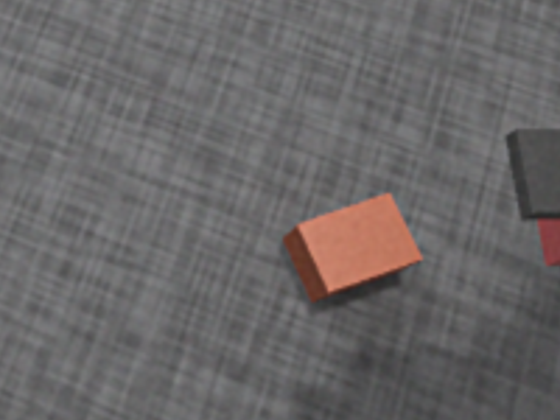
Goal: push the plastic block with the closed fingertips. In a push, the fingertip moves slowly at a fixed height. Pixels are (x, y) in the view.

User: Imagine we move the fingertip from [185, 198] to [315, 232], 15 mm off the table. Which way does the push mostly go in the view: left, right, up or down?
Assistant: right

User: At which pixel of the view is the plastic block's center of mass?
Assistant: [350, 248]

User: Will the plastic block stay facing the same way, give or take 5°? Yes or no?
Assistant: Yes
